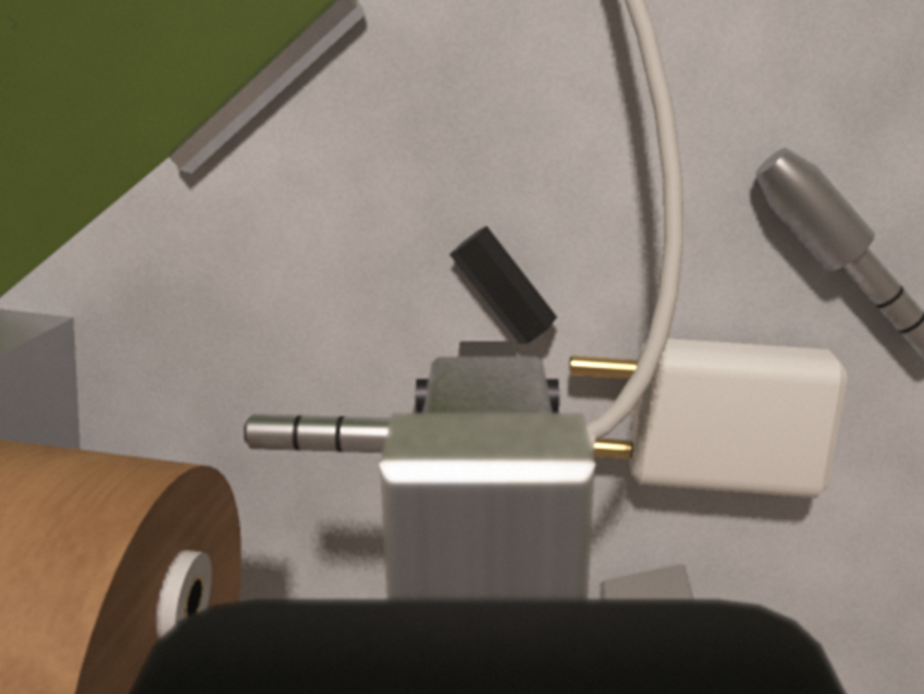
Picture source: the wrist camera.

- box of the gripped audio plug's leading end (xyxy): [243, 418, 252, 443]
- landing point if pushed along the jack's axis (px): (229, 428)
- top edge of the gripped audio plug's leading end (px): (249, 418)
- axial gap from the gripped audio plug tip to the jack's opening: 3.3 mm
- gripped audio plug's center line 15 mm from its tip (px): (330, 433)
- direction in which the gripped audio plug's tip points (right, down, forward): [-1.00, -0.02, 0.07]
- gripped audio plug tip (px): (247, 431)
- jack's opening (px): (194, 598)
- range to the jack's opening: 16.1 cm
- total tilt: 5.6 deg
